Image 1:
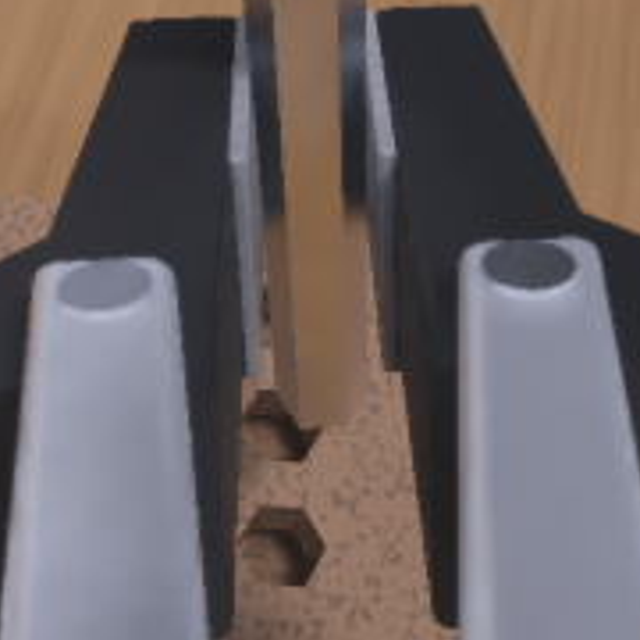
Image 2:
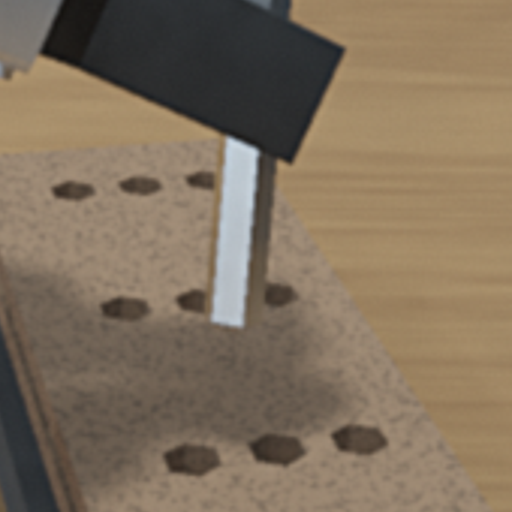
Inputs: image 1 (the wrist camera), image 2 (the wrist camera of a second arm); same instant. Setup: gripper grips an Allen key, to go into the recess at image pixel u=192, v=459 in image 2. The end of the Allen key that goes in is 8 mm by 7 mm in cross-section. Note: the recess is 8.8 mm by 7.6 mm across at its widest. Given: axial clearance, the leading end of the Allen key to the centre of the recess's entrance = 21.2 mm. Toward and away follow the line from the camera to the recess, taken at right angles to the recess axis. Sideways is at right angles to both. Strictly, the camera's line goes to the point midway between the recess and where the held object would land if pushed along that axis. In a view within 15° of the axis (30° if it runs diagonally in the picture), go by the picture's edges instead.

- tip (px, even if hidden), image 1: (322, 395)
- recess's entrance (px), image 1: (281, 545)
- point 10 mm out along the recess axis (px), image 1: (302, 504)
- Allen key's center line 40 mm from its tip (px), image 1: (308, 70)
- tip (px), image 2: (233, 321)
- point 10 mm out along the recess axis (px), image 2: (193, 398)
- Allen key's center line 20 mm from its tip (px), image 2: (246, 173)
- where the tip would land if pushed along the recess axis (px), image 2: (228, 454)
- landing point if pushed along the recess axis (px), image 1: (278, 492)

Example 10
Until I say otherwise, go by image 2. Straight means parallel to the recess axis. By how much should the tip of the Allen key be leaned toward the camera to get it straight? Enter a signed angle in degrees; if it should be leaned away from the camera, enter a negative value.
-14°

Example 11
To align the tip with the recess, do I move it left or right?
left

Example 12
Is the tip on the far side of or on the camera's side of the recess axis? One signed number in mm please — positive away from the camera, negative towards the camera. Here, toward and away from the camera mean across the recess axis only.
+1.7

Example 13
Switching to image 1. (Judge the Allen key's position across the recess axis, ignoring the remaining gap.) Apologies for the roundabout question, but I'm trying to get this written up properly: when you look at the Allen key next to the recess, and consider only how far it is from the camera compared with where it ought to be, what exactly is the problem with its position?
It's too far from the camera

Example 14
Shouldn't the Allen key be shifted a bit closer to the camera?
Yes
